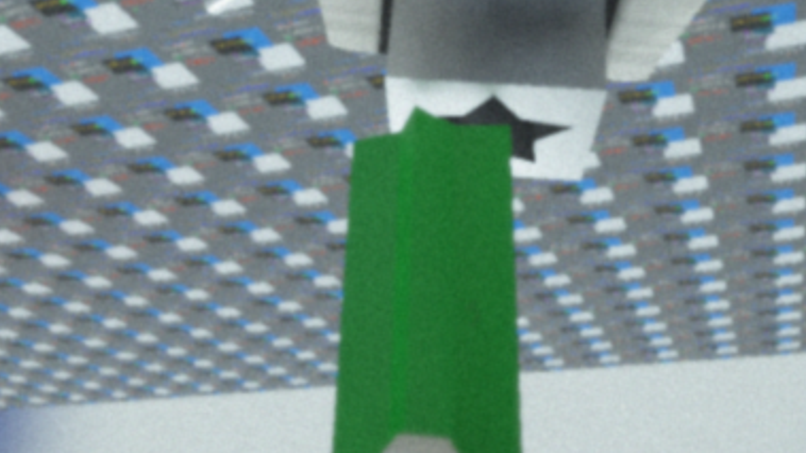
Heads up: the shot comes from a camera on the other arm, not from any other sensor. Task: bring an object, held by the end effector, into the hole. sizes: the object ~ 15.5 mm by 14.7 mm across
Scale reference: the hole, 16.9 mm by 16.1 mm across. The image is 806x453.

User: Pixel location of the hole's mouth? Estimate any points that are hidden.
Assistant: (490, 133)
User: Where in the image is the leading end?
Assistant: (436, 145)
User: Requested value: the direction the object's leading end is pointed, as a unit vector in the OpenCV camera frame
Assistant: [0.05, -0.80, 0.59]
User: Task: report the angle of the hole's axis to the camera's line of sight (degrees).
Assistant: 65°
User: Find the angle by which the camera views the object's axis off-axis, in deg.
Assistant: 62°
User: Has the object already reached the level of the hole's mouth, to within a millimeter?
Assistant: no
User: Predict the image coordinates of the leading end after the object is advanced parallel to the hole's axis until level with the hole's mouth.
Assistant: (439, 105)
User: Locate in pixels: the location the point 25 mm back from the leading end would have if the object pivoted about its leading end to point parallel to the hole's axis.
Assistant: (416, 421)
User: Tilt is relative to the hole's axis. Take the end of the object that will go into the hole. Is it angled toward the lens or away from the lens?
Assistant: Away from the lens
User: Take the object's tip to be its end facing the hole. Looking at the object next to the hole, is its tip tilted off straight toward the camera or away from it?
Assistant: Its tip is tilted off away from the camera.
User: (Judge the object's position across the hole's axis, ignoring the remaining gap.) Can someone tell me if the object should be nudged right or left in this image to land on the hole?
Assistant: It should be nudged right.
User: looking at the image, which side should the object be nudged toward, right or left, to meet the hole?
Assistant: right
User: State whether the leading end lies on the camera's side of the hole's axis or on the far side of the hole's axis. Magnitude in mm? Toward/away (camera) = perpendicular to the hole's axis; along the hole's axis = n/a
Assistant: camera's side, 5.6 mm
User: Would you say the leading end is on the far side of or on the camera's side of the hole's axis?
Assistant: camera's side
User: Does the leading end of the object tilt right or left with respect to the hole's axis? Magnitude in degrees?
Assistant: left, 3°
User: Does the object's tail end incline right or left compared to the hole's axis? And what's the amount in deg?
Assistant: right, 3°
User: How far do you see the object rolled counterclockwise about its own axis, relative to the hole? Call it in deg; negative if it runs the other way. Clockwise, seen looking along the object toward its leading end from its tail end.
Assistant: +14
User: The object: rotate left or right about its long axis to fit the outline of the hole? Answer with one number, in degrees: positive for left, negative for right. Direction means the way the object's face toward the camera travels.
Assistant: -14
